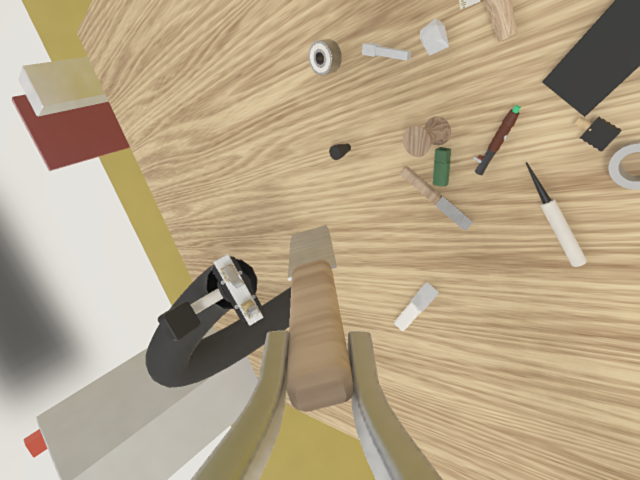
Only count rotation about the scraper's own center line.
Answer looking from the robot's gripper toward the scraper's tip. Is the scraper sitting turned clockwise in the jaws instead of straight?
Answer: no

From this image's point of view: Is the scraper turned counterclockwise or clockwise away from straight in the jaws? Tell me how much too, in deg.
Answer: 16 degrees counterclockwise

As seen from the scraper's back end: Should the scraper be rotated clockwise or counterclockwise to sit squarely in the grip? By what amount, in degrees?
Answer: 16 degrees clockwise

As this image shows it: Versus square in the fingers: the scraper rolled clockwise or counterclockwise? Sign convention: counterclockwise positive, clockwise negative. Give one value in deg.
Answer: +16
